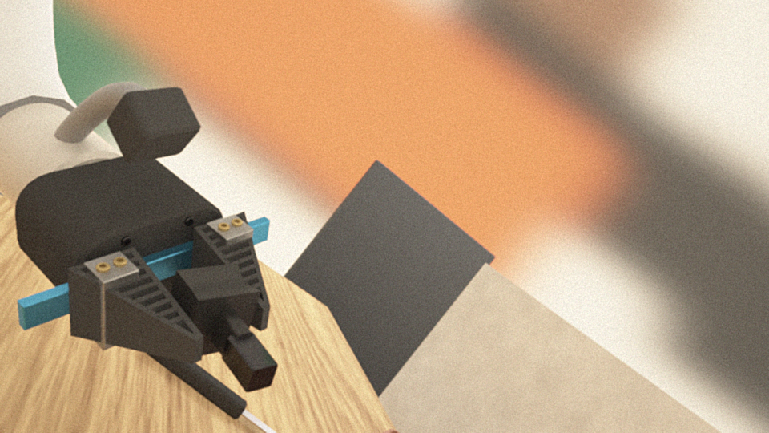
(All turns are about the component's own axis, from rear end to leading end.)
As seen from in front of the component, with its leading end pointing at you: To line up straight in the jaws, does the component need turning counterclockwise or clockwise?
counterclockwise

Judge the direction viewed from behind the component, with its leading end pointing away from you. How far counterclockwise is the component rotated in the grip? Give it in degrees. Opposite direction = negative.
9
